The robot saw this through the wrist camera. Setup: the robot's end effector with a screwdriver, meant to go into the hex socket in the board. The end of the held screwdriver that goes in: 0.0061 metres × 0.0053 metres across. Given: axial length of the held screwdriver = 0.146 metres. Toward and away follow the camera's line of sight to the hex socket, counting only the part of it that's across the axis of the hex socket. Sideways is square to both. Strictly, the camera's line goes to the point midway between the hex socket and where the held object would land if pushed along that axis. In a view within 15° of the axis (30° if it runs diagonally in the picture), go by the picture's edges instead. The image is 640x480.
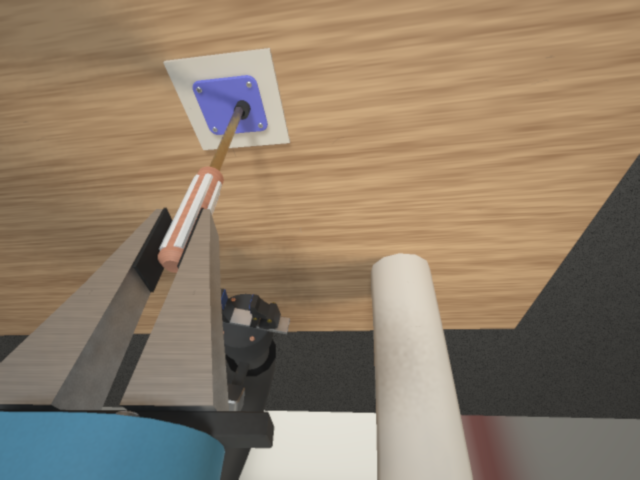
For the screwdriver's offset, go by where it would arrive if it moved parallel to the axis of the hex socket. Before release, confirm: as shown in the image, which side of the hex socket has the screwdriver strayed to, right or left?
Left
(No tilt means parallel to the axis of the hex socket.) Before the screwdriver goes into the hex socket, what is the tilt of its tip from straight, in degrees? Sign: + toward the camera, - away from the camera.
-4°
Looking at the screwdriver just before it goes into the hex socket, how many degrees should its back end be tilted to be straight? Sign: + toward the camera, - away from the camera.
-4°
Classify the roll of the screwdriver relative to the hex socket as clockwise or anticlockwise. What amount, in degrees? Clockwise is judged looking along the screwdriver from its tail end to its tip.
Can't tell exactly from this view: somewhere between 28° clockwise and 4° anticlockwise. I'd look again from closer, or from another side.
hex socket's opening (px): (241, 112)
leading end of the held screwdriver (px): (239, 110)
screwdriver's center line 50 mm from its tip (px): (224, 145)
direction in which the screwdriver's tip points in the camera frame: [0.01, -0.73, 0.69]
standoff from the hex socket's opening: 1.6 mm
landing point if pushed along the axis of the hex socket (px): (239, 109)
